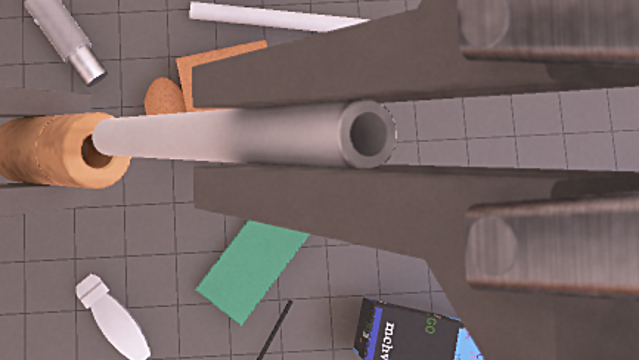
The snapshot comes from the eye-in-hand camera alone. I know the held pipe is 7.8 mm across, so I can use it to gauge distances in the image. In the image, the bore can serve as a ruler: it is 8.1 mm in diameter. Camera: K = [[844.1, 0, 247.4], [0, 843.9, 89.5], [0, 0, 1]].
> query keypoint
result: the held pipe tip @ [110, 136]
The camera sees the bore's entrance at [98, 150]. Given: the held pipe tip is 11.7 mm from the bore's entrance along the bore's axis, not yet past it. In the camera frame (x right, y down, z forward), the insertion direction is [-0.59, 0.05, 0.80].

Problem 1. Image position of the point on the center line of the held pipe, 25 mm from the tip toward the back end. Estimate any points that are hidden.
[150, 136]

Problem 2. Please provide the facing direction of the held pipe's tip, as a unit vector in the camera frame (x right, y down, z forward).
[-0.44, 0.05, 0.90]

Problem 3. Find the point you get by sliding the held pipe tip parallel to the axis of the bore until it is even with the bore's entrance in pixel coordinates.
[85, 137]

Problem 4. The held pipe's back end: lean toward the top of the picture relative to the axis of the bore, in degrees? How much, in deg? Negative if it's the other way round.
0

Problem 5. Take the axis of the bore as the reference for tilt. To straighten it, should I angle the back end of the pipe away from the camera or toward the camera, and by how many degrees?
Away from the camera, 10 degrees

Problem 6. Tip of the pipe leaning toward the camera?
No

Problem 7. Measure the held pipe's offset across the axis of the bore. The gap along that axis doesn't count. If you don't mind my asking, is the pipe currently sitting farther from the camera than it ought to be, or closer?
closer

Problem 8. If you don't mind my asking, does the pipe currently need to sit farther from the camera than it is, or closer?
farther
